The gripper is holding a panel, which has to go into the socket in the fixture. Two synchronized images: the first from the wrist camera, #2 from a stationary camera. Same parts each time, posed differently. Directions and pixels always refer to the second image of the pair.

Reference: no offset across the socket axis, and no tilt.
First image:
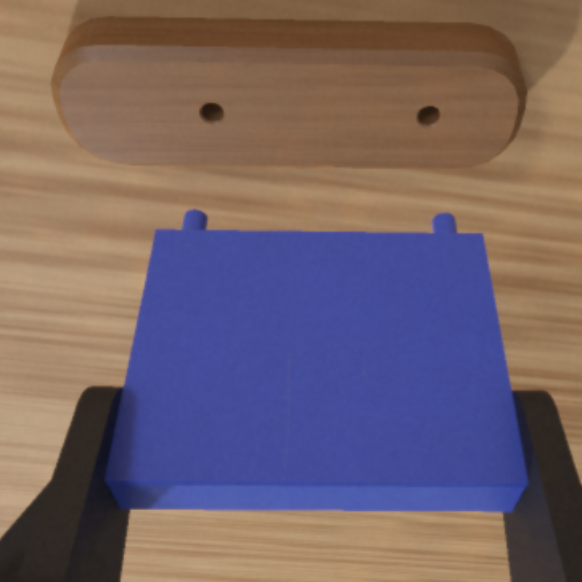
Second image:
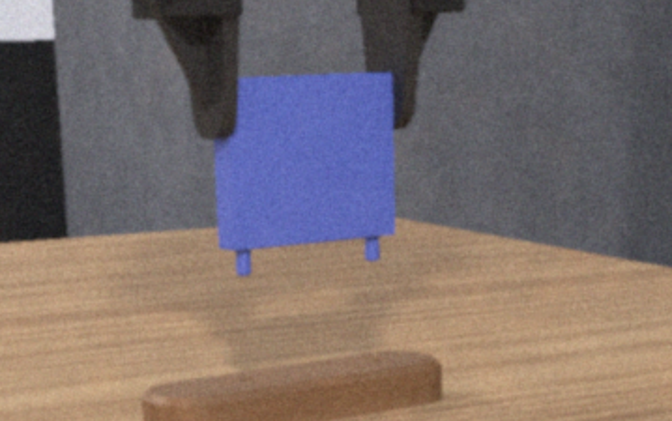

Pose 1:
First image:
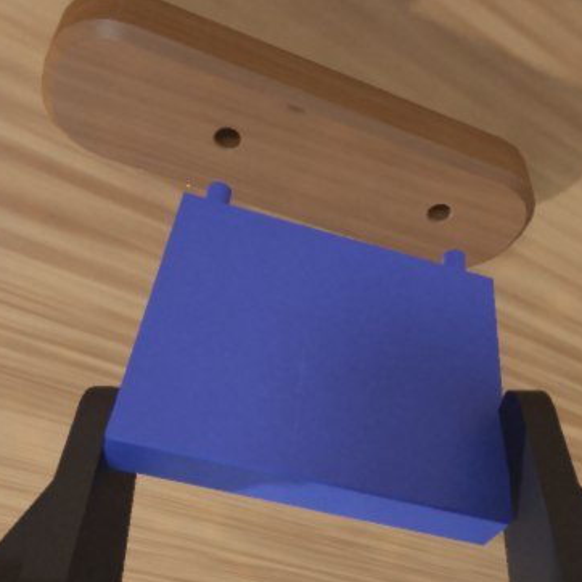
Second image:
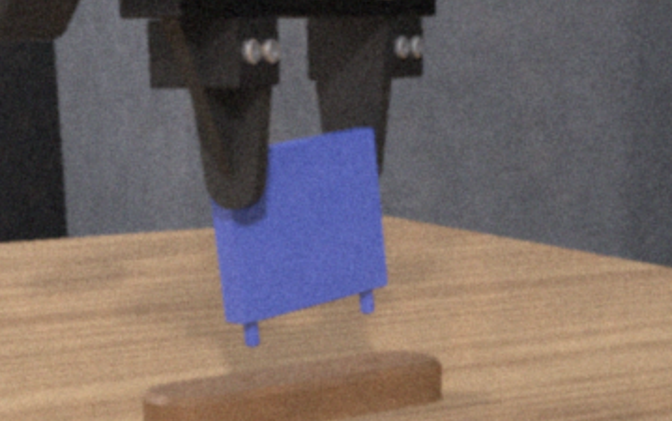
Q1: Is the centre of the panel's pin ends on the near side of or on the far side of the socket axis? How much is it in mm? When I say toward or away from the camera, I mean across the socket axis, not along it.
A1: 0 mm

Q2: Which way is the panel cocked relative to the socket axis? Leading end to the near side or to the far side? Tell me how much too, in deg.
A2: far side, 2.9 degrees

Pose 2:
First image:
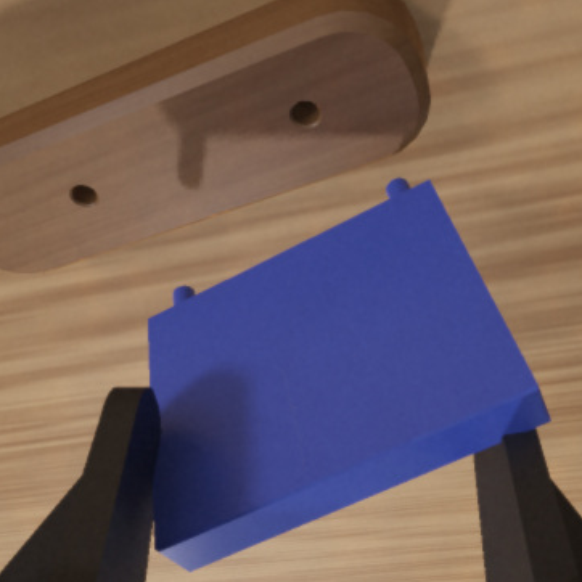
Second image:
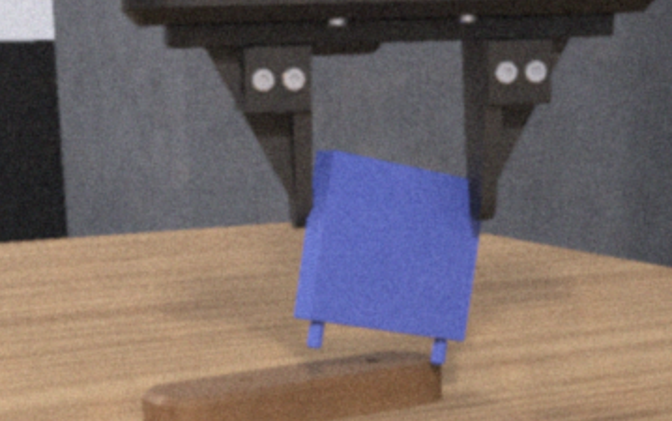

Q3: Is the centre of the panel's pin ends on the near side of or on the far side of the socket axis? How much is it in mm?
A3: near side, 11 mm

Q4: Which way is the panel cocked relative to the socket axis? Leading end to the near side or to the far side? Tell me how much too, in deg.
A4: near side, 9.3 degrees
